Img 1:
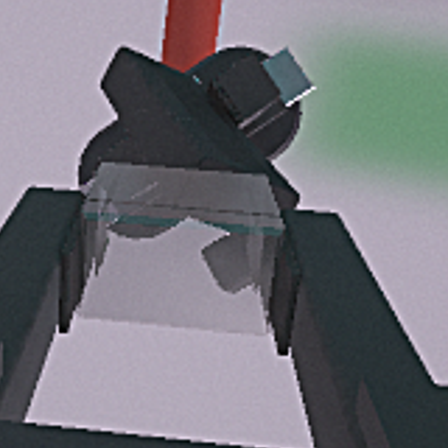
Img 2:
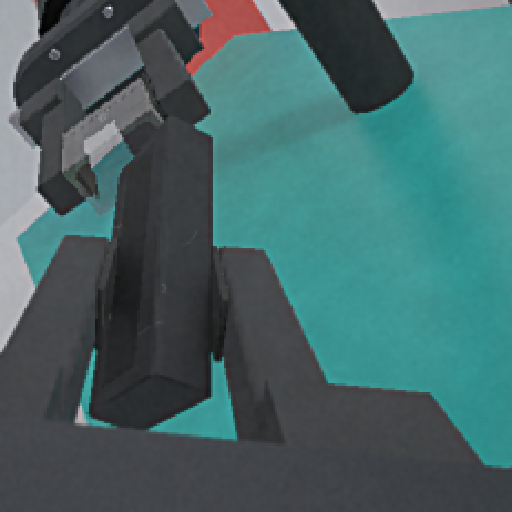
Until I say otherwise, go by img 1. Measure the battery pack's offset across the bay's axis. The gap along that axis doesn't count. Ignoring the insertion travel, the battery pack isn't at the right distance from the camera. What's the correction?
Bring it closer to the camera.

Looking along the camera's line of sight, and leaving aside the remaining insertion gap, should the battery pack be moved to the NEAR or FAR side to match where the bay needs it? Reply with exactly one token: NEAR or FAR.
NEAR

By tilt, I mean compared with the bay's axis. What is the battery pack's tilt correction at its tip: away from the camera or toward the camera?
The tip needs 14° toward the camera.

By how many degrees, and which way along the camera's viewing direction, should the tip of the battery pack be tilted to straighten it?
14° toward the camera

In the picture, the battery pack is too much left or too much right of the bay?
Too much right

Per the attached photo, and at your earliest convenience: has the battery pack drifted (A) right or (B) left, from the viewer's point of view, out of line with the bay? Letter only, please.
A

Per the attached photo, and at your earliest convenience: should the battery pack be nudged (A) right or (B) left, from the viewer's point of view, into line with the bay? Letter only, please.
B

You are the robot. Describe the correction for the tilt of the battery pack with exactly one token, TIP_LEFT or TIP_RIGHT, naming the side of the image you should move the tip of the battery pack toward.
TIP_LEFT
